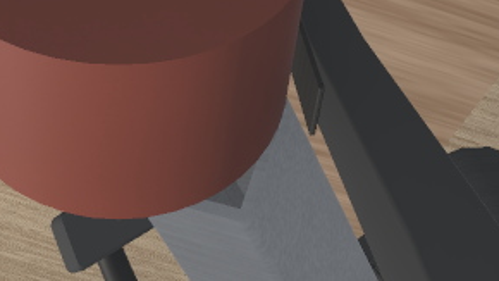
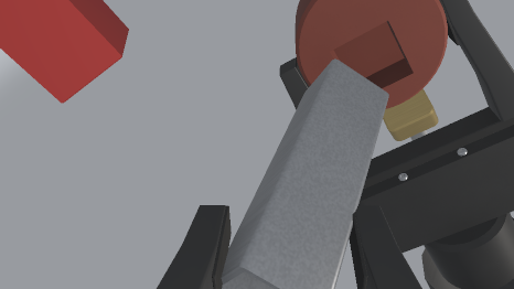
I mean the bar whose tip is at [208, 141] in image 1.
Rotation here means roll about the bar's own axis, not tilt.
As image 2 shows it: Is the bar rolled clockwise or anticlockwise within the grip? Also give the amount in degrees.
Clockwise, 27°
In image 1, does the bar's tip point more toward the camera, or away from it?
Toward
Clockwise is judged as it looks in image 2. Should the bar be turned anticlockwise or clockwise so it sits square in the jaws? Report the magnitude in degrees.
Anticlockwise, 27°
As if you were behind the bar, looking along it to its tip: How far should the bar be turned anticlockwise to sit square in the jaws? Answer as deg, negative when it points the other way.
+27
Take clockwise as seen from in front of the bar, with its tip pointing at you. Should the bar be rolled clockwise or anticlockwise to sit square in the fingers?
Clockwise
